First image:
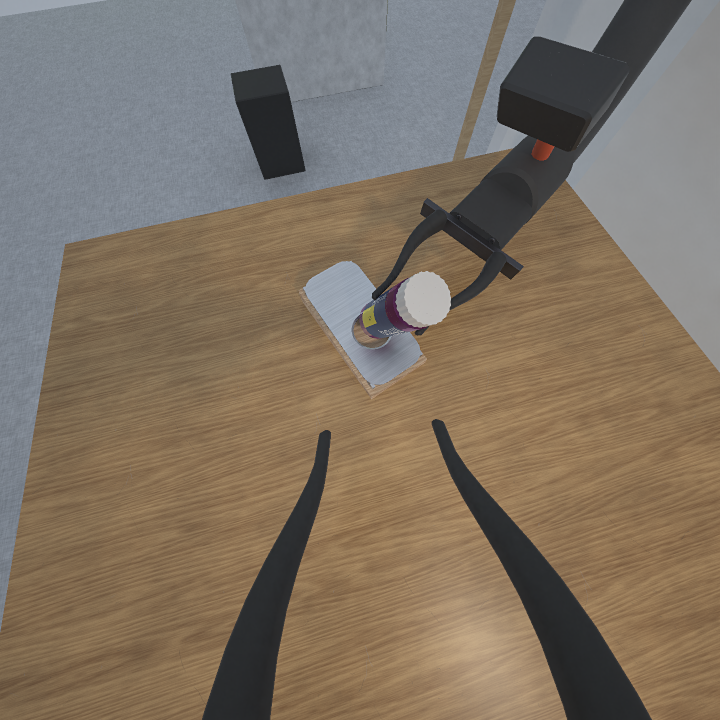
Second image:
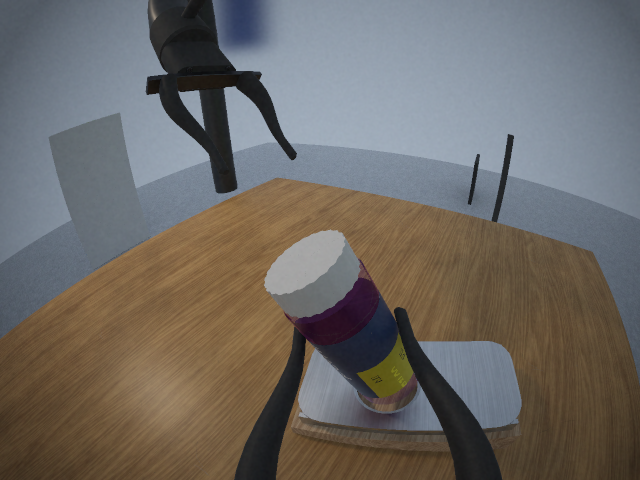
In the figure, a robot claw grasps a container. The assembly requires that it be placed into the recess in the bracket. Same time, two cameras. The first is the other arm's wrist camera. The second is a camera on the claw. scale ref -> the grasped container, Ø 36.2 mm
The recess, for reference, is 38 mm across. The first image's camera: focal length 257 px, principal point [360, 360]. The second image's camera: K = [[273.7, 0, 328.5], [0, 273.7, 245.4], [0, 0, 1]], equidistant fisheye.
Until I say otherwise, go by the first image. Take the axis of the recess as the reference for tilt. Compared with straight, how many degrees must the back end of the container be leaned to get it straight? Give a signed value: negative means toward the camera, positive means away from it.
+11.2°
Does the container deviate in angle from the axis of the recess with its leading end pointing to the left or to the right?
left
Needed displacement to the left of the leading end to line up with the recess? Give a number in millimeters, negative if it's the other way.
2
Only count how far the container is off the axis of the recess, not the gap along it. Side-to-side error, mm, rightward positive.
2 mm
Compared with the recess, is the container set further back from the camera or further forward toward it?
Further back
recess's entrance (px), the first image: [372, 329]
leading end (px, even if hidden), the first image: [376, 320]
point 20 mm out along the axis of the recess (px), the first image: [373, 321]
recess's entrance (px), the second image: [387, 383]
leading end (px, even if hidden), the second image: [389, 376]
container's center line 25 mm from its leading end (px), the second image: [373, 355]
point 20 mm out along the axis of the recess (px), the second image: [388, 365]
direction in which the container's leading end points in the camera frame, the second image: [0.48, 0.76, 0.45]
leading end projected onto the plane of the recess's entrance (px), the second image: [388, 389]
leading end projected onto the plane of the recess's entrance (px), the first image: [375, 326]
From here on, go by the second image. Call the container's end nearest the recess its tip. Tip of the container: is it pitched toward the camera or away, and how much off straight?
Away, 5.0°
